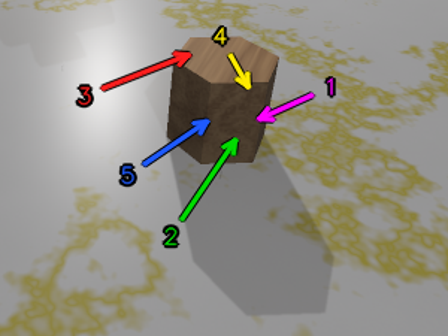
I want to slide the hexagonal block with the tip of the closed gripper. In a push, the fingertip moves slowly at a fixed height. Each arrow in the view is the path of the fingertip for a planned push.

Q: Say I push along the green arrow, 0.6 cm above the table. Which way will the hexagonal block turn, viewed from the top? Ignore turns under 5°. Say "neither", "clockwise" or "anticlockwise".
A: anticlockwise
